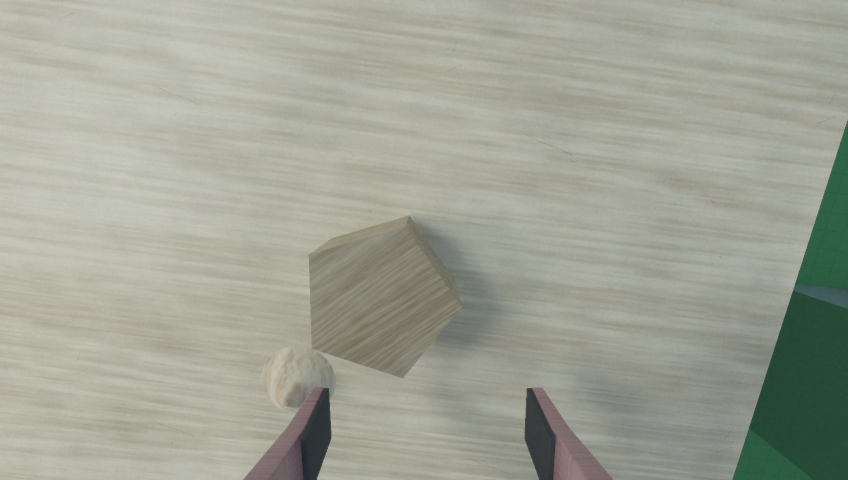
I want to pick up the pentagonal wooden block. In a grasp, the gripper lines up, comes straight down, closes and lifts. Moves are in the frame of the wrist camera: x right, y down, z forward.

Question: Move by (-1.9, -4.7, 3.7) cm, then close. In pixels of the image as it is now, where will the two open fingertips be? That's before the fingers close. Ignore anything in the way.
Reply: (309, 281) and (465, 281)

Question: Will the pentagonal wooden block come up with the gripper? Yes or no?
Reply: Yes
